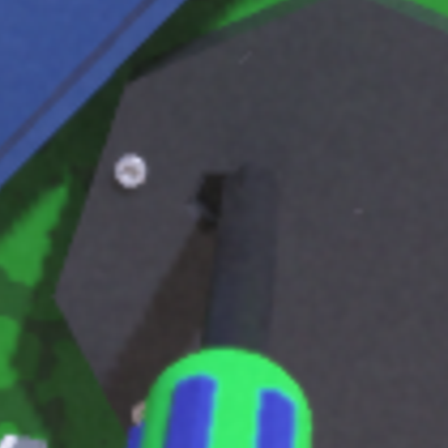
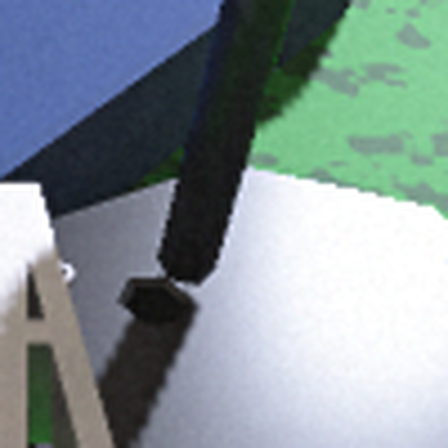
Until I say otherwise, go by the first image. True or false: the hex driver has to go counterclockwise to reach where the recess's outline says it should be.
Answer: True.
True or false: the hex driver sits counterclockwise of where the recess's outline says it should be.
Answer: False.
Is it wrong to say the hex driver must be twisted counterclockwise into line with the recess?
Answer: No
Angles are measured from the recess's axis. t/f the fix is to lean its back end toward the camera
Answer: true
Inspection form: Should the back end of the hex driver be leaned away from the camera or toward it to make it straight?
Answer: The back end should be leaned 5° toward the camera.
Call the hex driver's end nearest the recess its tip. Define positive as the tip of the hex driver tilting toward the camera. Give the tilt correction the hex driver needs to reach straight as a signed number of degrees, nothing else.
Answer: -5
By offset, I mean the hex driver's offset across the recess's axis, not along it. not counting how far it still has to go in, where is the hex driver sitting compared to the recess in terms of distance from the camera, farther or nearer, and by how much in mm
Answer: nearer, 4 mm
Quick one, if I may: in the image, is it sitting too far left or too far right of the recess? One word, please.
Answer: right
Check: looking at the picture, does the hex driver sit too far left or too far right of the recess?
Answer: Too far right
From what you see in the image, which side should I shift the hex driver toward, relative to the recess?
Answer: The left
